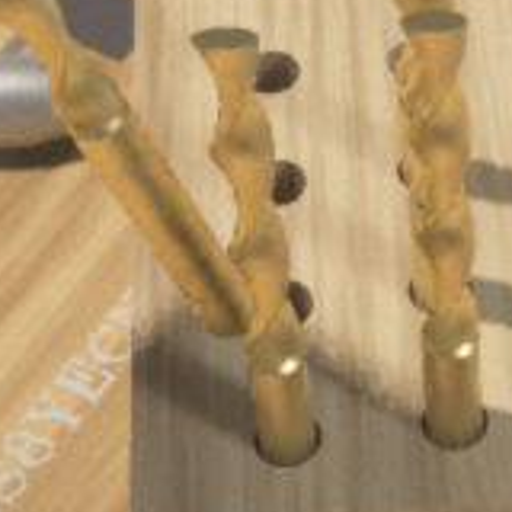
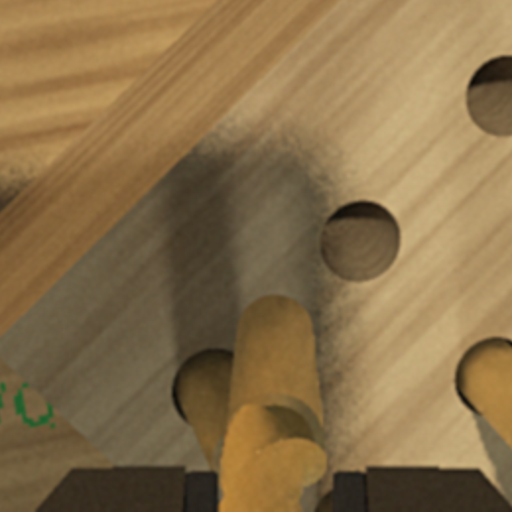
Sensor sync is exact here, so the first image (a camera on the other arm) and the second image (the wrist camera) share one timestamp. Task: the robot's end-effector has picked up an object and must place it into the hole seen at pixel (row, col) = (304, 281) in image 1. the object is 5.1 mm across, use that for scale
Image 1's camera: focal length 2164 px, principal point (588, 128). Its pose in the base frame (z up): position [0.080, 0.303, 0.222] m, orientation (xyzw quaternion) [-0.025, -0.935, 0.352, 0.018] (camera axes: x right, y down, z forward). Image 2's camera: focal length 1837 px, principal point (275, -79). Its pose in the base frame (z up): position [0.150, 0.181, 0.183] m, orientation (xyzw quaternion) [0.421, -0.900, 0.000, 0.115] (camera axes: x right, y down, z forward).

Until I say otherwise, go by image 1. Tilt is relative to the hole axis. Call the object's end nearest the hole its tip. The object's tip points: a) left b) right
b

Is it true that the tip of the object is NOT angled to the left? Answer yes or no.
yes

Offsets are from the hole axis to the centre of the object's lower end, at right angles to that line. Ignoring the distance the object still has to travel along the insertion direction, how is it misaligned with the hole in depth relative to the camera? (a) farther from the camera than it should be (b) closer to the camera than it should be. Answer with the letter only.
b

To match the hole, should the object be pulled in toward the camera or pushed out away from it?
Pushed out

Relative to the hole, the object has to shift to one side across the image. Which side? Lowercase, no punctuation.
right

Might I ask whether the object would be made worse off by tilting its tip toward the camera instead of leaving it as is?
No

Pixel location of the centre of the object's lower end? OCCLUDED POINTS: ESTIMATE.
(234, 316)

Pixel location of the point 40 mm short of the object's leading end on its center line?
(50, 45)

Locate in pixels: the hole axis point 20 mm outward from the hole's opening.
(261, 170)

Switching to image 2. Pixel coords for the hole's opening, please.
(360, 241)

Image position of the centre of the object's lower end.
(274, 331)

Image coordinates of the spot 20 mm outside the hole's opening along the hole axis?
(440, 325)

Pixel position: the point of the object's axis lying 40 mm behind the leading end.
(274, 490)

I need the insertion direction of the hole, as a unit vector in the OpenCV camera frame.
[-0.21, -0.10, 0.97]

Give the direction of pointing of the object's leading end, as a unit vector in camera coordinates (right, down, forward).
[0.00, 0.04, 1.00]

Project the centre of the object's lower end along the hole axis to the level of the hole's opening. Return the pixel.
(246, 288)

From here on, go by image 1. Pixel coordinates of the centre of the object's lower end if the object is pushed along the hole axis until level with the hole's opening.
(245, 380)
